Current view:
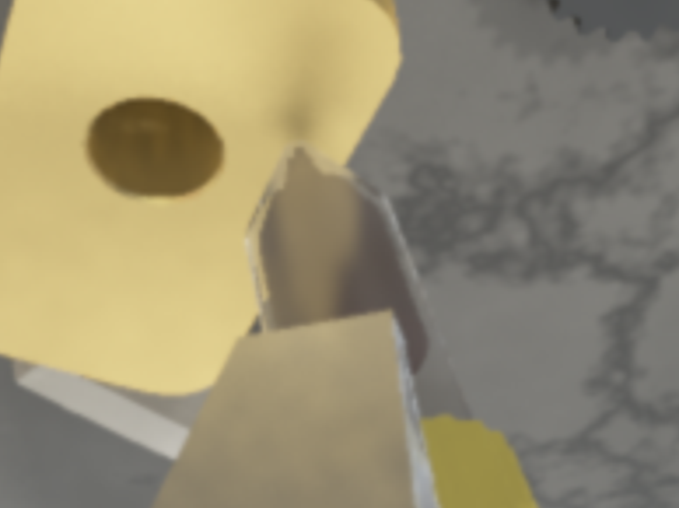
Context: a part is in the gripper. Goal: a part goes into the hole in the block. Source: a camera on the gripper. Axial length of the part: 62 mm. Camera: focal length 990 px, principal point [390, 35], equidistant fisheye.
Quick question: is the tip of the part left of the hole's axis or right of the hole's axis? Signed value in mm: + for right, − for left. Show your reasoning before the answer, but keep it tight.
Leading end at [298, 154], hole at [154, 153]
Gap along the axis ≈ 3.0 mm
Pushed straight in, it lands at [298, 138]
Its miss has a component of 142.3 px right
Scale that way ≈ 7.8 px/mm
Offset = 142.3 / 7.8 = 18.2 mm
=> 18.2

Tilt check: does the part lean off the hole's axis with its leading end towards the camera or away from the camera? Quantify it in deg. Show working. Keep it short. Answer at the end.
Leading end at [298, 154]
20 mm back along its center line: [328, 262]
If it were straight, that would be at [298, 277]
The difference has a component of 14.3 px towards the camera
At about 5.98 px/mm, that's 14.3 / 5.98 = 2.4 mm
Its tail end leans asin(2.4 / 20) = 7° that way, so its leading end points away from the camera
=> 7° away

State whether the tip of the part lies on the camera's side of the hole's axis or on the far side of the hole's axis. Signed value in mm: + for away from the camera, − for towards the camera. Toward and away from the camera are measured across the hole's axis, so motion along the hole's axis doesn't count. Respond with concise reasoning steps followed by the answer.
Leading end at [298, 154], hole at [154, 153]
Gap along the axis ≈ 3.0 mm
Pushed straight in, it lands at [298, 138]
Its miss has a component of 27.4 px towards the camera
Scale that way ≈ 5.78 px/mm
Offset = 27.4 / 5.78 = 4.7 mm
=> -4.7

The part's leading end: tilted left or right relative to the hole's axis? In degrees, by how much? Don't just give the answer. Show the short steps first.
Leading end at [298, 154]
20 mm back along its center line: [328, 262]
If it were straight, that would be at [298, 277]
The difference has a component of 27.7 px right
At about 9.11 px/mm, that's 27.7 / 9.11 = 3.0 mm
Its tail end leans asin(3.0 / 20) = 9° that way, so its leading end points left
=> 9° left
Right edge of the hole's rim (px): [222, 159]
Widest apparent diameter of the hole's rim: 136 px
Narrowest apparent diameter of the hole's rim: 99 px
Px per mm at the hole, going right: 7.7
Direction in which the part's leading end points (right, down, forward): [-0.24, -0.49, 0.84]
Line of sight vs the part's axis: 38°
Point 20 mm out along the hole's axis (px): [136, 270]
